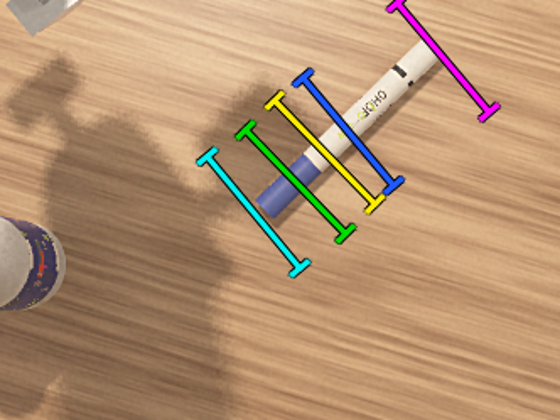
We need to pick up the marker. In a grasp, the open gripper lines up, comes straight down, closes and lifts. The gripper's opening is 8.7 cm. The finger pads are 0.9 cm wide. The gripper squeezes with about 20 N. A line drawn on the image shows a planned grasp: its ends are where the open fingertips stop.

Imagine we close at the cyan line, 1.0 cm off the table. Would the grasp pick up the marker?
No
